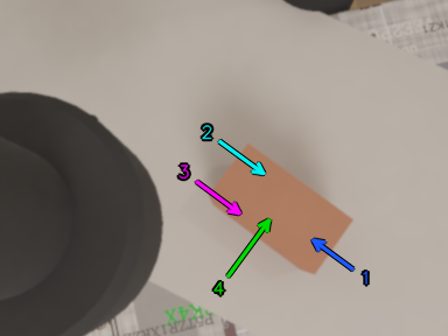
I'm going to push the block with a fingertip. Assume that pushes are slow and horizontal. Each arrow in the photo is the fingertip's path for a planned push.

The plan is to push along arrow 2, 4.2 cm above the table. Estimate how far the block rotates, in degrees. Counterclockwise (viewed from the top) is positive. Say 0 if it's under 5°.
-6
